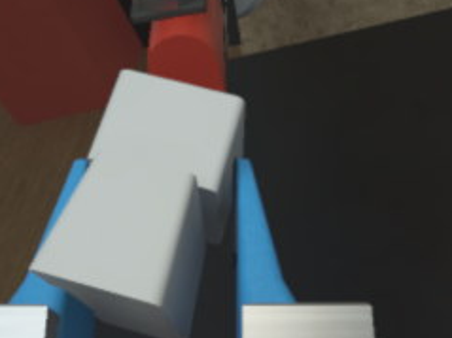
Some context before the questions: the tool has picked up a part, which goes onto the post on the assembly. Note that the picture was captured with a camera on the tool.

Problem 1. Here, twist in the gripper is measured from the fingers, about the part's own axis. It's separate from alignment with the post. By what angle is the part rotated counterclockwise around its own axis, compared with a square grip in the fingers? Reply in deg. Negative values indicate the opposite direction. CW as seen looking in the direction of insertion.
0.5
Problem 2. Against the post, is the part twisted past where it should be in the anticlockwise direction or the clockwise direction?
clockwise
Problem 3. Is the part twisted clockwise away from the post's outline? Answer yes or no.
Yes
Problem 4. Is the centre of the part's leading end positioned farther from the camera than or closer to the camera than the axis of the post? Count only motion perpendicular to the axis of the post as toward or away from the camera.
farther
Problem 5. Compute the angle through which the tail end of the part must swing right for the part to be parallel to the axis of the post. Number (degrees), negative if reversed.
15.6
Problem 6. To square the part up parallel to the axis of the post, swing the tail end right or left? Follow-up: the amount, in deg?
right, 15.6°
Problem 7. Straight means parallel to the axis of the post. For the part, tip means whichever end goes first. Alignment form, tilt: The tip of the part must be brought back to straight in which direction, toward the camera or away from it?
The tip must be brought back 25.4° away from the camera.
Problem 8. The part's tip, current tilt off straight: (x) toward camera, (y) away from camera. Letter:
x
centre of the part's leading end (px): (188, 126)
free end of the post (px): (188, 88)
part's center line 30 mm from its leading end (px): (137, 279)
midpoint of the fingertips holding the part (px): (164, 168)
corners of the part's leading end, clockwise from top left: (119, 66), (245, 97), (242, 172), (145, 147)
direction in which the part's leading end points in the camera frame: [0.27, -0.91, 0.30]
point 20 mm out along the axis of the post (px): (186, 156)
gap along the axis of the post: 10.8 mm
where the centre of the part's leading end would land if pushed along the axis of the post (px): (189, 91)
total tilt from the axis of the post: 29.5°
